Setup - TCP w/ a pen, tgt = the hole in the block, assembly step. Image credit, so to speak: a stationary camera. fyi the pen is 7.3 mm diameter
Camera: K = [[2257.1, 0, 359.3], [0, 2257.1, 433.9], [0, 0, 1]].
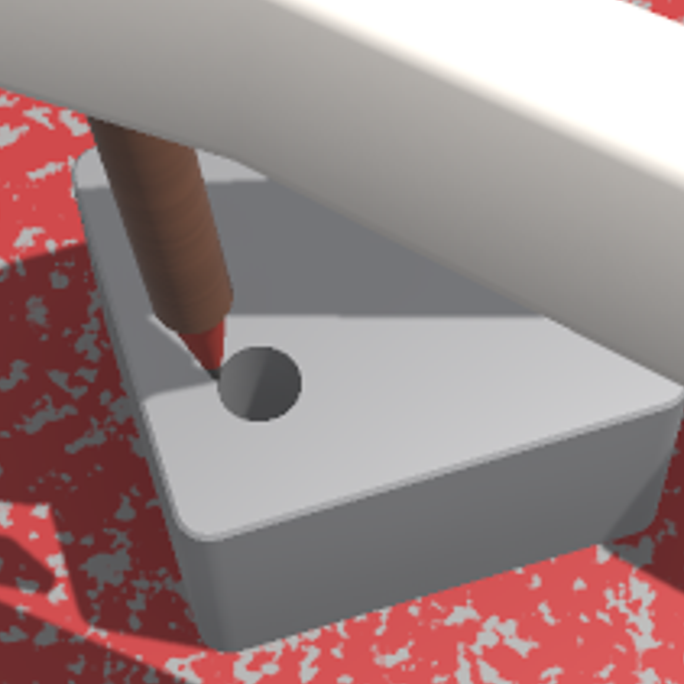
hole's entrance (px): [259, 383]
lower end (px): [216, 377]
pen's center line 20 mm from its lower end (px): [188, 283]
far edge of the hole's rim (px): [254, 346]
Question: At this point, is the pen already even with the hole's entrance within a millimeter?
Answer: yes
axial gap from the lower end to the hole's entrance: 0.0 cm
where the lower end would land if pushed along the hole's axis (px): [217, 378]
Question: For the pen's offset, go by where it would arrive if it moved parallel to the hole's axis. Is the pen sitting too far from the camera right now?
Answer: Yes
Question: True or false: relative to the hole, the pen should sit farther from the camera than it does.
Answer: False
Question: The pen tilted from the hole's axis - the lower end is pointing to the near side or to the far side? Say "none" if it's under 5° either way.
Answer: none
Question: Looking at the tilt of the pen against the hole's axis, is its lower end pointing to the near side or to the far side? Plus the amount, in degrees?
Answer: 2° to the far side
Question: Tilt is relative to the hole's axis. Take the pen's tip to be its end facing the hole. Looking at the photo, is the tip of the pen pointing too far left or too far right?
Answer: It's pointing too far right.
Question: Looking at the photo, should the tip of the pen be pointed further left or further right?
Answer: It should be pointed further left.
